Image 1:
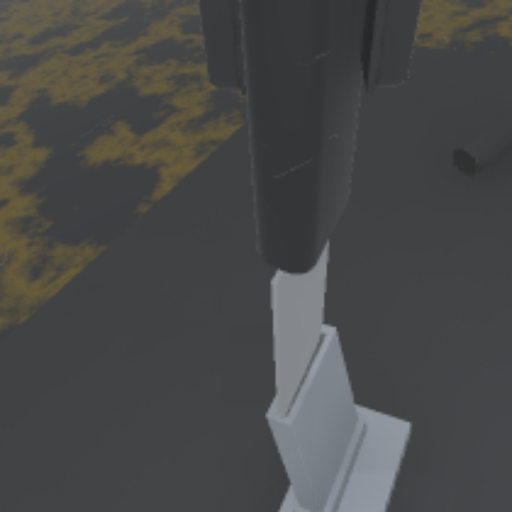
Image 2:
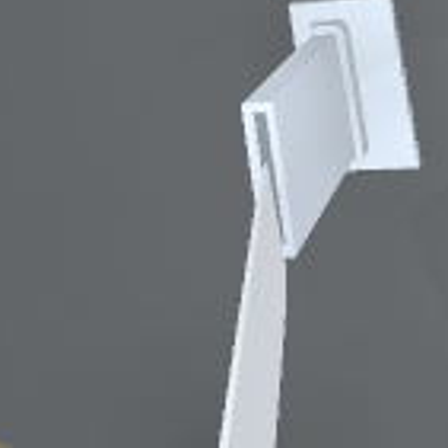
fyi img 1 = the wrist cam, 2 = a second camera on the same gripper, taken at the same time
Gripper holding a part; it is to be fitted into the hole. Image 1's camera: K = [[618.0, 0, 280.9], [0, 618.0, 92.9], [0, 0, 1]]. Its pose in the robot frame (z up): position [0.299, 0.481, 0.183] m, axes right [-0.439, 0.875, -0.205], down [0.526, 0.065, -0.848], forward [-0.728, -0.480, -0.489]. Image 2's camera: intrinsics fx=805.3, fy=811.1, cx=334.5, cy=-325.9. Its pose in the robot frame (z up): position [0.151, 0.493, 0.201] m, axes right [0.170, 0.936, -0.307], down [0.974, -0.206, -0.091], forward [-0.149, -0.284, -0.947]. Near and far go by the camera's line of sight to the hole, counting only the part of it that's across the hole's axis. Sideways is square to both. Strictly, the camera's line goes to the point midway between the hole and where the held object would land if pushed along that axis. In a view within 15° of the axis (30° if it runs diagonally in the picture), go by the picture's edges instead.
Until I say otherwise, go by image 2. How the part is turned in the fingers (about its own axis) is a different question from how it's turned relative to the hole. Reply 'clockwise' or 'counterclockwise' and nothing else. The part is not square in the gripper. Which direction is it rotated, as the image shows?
clockwise
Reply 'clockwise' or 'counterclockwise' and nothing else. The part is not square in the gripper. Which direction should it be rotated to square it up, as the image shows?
counterclockwise
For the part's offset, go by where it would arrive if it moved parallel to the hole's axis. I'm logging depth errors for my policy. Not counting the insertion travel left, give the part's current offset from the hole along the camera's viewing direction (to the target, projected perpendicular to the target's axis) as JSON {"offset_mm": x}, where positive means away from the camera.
{"offset_mm": 1.6}
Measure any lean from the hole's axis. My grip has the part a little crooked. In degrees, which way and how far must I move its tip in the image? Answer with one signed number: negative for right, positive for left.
-18°
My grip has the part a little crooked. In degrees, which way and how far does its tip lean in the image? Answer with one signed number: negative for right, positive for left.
18°
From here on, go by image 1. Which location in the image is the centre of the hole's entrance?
(303, 369)
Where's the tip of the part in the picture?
(300, 379)
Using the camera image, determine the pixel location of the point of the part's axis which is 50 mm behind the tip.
(303, 274)
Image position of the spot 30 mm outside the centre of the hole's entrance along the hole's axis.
(277, 285)
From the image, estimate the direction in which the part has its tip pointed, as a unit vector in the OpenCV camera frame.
[0.01, 0.71, 0.71]
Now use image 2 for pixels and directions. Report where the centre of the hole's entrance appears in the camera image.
(268, 179)
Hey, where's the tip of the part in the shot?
(275, 216)
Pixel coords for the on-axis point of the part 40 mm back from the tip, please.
(254, 411)
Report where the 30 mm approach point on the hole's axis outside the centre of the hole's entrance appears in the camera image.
(195, 274)
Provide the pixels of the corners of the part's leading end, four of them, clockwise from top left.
(265, 165), (267, 165), (285, 267), (283, 268)
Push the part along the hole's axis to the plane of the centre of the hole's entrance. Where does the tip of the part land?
(283, 205)
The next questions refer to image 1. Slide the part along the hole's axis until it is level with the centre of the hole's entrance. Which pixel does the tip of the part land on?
(303, 389)
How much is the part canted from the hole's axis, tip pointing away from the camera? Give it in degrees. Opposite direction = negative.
17
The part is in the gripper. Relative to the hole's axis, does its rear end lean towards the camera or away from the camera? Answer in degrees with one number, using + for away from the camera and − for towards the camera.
-17
